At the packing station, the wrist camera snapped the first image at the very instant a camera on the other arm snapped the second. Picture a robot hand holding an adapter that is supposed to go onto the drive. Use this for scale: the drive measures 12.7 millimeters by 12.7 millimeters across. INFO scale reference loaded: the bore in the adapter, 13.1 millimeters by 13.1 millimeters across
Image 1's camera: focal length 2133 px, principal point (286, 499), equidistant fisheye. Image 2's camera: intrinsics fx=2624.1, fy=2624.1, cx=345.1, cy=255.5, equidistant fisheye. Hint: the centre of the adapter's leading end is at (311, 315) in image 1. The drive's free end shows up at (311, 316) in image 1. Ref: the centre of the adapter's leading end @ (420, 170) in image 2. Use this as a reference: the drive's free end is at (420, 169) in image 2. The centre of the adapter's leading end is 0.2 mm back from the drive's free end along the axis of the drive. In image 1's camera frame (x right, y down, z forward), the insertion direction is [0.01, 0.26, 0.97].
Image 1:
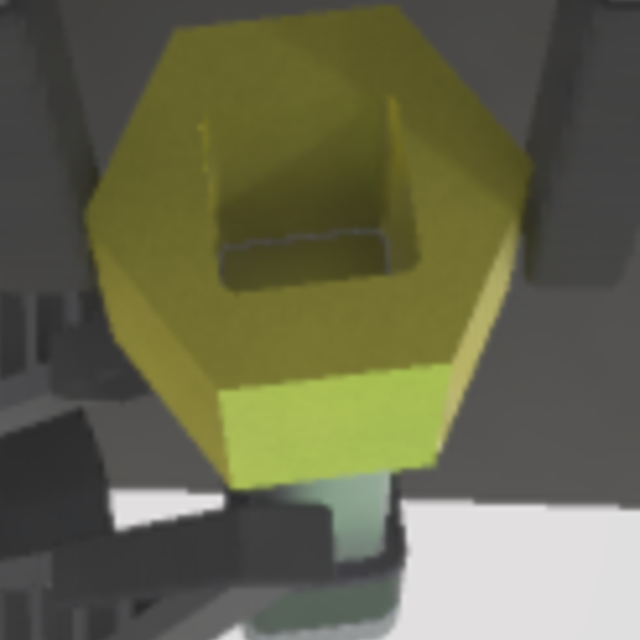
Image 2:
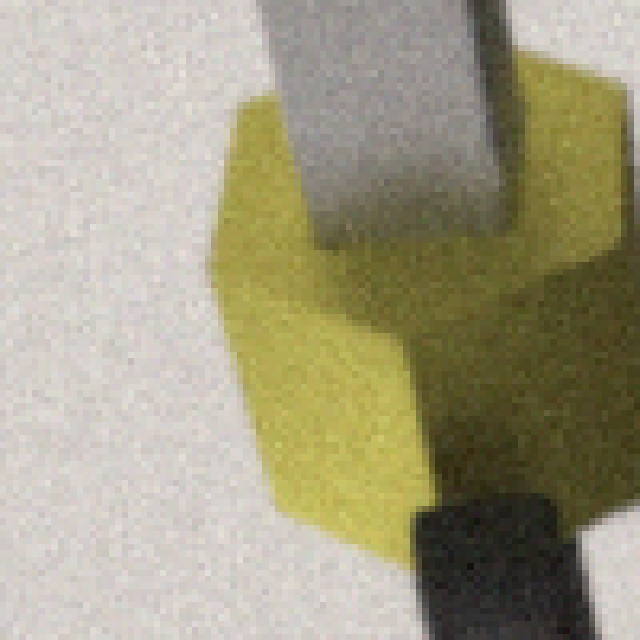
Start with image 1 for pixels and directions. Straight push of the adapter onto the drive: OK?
Yes. It's lined up and straight, so guide it straight on.

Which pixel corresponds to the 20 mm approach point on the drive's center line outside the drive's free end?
(310, 215)

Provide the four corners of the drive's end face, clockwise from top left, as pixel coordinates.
(219, 249), (382, 230), (405, 384), (238, 405)

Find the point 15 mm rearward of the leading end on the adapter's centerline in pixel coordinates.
(310, 242)

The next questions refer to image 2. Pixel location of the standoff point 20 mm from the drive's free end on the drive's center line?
(461, 380)

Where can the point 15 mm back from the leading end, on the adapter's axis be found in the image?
(452, 332)

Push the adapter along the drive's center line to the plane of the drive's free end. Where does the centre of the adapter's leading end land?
(420, 169)

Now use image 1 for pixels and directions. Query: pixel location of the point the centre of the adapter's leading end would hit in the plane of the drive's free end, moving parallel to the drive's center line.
(311, 316)
